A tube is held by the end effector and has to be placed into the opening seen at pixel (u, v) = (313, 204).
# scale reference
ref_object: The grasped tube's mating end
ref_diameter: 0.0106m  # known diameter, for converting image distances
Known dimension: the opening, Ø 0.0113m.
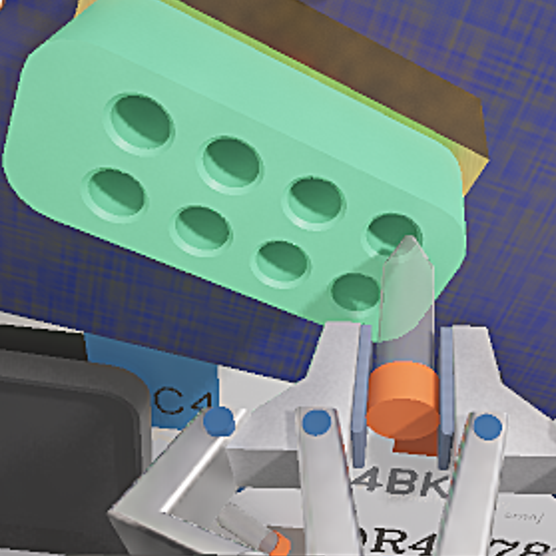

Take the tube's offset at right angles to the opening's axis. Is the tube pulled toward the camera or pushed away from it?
pushed
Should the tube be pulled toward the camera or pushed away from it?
pulled
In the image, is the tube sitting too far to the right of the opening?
Yes
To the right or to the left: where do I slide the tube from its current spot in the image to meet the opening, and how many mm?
To the left, 21.0 mm
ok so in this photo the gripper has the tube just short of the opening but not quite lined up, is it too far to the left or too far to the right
too far to the right
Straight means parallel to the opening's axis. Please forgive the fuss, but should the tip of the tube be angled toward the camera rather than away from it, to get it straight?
No
